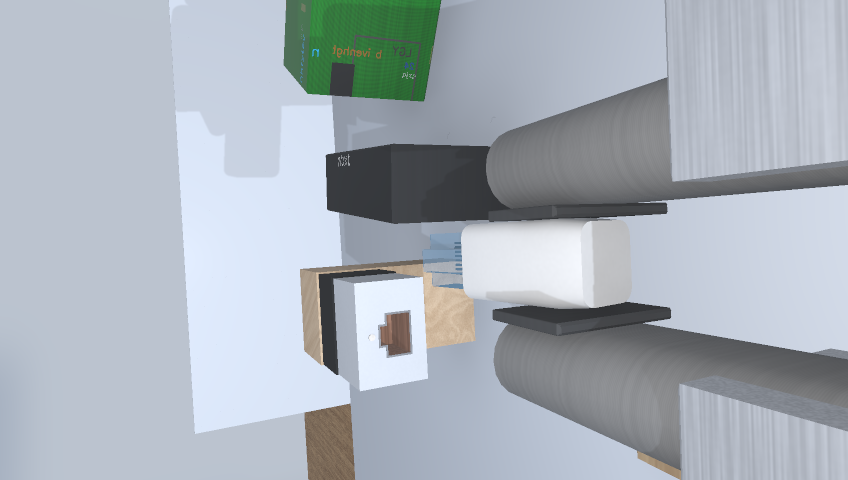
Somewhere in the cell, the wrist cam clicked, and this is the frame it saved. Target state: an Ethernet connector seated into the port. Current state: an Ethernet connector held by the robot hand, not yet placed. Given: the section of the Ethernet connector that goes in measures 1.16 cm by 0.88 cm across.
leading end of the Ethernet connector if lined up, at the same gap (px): (468, 362)
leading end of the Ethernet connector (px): (442, 259)
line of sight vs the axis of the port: 25°

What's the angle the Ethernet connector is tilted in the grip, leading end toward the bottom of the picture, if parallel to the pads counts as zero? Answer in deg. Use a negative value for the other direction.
0
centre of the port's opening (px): (398, 333)

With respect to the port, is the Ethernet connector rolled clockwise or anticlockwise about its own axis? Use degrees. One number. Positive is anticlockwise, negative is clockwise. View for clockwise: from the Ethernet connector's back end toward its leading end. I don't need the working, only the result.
0

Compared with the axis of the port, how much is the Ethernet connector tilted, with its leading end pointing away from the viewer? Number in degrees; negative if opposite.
-8

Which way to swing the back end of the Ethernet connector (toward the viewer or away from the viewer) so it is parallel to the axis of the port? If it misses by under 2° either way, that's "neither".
toward
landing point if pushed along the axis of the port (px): (377, 254)

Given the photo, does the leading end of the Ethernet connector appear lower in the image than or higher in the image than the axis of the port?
higher
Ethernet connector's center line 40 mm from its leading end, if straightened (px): (560, 266)

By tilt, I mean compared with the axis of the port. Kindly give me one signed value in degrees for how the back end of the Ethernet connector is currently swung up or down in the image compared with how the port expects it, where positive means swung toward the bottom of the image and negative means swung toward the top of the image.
-3°

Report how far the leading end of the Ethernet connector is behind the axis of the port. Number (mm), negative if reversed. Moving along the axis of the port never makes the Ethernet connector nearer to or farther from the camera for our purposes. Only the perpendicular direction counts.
-13

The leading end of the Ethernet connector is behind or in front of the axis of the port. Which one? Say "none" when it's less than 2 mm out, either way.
in front
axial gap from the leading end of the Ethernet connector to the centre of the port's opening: 42 mm
